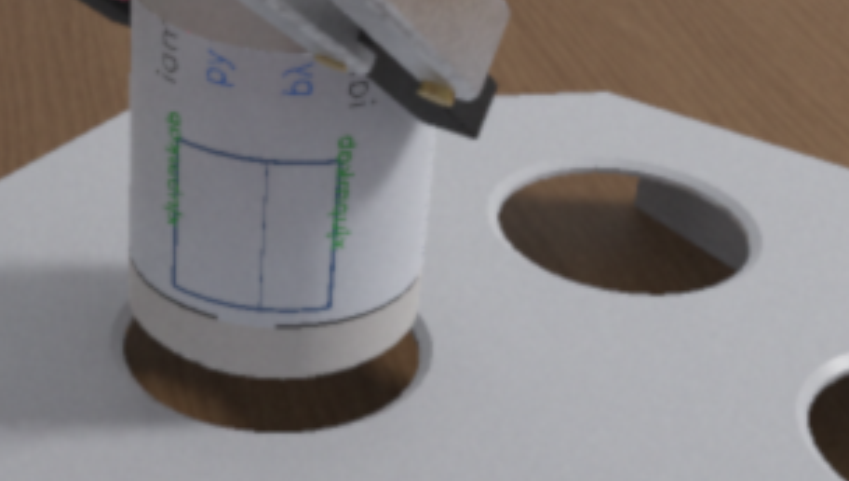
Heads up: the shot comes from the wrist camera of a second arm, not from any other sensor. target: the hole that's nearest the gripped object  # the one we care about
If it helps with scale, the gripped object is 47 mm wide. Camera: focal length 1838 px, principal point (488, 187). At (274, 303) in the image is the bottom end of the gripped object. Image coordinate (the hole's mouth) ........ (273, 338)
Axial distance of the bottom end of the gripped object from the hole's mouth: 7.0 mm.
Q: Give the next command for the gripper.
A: It's lined up and straight, so slide it straight in.
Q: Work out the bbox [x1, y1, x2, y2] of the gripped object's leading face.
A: [142, 237, 404, 377]
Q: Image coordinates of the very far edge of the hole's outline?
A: (277, 262)
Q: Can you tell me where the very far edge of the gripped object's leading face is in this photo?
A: (278, 237)
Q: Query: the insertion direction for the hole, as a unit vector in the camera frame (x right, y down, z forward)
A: [-0.10, 0.88, 0.47]
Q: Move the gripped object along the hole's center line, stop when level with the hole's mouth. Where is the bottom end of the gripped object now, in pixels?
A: (272, 339)
